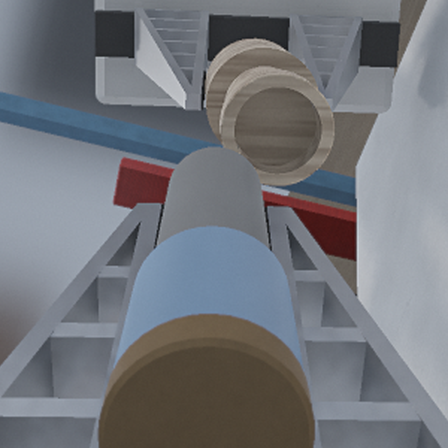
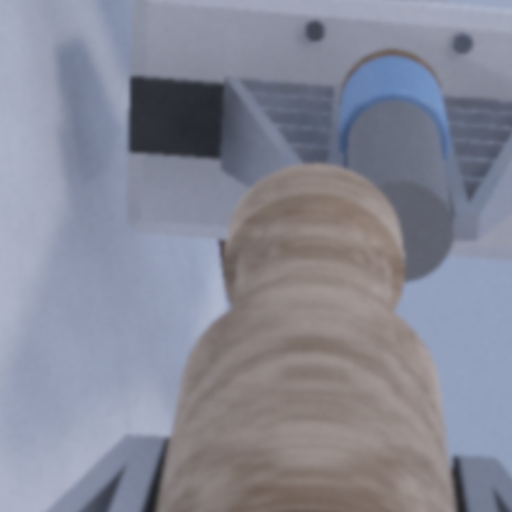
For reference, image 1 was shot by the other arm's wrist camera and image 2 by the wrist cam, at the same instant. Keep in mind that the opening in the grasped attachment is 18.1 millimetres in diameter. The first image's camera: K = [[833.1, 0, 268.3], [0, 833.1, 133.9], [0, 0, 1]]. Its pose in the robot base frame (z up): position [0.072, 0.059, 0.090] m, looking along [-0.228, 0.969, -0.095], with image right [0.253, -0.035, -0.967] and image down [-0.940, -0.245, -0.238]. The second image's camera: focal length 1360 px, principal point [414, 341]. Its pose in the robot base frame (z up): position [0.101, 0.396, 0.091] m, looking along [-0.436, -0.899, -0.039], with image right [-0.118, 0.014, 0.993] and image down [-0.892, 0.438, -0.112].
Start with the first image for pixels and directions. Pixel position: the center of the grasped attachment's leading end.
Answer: [278, 130]
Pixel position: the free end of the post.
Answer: [215, 191]
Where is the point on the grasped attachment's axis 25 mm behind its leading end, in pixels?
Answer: [268, 113]
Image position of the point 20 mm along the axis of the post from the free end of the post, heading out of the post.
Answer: [216, 160]
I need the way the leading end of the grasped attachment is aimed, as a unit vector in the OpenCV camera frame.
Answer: [0.08, 0.17, -0.98]
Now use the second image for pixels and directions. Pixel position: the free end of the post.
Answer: [399, 232]
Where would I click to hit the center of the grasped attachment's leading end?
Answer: [314, 243]
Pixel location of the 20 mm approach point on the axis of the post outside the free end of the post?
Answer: [402, 285]
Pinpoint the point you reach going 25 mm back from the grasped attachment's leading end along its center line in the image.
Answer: [312, 336]
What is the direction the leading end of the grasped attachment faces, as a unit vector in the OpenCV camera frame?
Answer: [-0.05, -0.51, 0.86]
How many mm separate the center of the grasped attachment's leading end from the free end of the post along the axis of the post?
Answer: 22.2 mm
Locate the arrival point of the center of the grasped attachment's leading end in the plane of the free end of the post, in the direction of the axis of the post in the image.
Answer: [319, 188]
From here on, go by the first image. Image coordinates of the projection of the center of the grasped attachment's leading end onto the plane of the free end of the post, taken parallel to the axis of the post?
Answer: [286, 161]
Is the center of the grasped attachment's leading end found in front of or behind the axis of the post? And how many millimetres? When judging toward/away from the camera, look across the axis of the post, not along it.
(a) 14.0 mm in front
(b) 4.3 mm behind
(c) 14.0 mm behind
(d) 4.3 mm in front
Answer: d
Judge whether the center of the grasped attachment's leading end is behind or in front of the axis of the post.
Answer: In front
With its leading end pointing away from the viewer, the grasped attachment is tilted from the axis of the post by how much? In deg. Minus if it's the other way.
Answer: -4.3
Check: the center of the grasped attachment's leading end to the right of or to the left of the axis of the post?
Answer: Right
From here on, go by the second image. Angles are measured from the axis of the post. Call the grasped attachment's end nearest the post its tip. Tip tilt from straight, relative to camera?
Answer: 4.7° toward the camera.
